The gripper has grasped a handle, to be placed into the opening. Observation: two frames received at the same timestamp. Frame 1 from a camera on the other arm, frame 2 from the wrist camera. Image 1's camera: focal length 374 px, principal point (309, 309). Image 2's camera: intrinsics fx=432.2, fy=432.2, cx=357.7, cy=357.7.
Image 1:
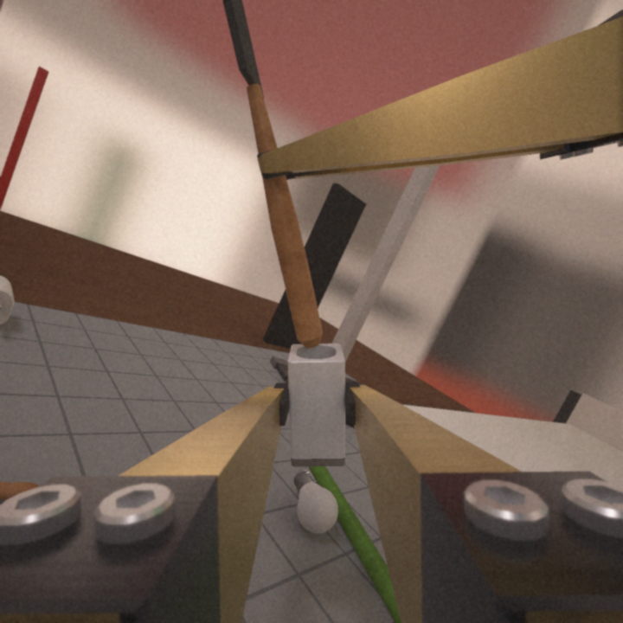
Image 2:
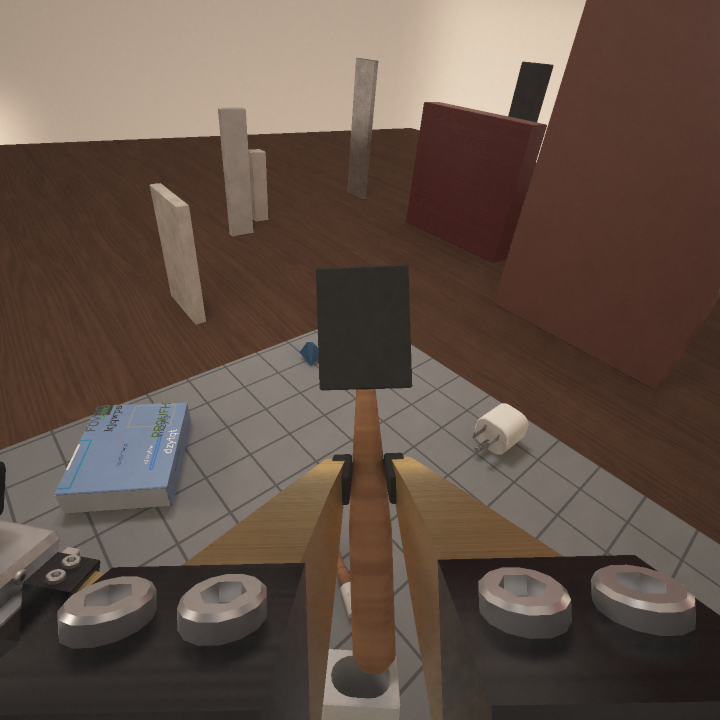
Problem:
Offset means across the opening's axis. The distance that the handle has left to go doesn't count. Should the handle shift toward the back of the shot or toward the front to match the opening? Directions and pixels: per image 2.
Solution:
Toward the front

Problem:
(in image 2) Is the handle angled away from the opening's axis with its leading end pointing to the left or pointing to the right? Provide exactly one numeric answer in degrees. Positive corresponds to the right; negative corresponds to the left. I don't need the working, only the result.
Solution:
+6

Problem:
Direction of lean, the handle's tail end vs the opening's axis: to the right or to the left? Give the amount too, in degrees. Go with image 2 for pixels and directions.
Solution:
6° left

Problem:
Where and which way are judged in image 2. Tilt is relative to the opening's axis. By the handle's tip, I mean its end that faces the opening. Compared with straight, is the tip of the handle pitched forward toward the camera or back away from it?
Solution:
The tip is pitched forward toward the camera.

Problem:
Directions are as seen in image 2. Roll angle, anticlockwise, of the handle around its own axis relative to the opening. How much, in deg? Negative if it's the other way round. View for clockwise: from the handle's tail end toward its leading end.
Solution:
-3

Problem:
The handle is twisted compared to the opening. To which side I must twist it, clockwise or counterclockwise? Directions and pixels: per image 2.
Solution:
Counterclockwise
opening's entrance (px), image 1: (316, 351)
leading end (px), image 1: (312, 343)
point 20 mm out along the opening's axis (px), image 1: (315, 298)
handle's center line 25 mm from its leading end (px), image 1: (297, 280)
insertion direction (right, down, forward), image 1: [0.02, 0.99, 0.16]
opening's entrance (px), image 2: (360, 675)
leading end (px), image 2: (374, 667)
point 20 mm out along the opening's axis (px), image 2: (364, 621)
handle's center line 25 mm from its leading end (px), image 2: (372, 590)
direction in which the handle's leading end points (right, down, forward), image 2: [0.03, 1.00, -0.01]
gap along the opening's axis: 1.9 mm
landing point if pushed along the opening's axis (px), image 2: (374, 672)
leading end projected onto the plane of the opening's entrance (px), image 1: (312, 348)

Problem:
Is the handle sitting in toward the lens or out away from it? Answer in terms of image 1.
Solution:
out

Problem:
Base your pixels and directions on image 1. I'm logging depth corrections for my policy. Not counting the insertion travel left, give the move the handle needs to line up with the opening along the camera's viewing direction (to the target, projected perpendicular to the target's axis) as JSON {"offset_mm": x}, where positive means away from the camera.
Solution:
{"offset_mm": -4.3}

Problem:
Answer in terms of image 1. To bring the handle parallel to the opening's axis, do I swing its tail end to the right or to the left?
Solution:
right

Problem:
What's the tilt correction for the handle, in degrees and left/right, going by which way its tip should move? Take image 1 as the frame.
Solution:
11° left
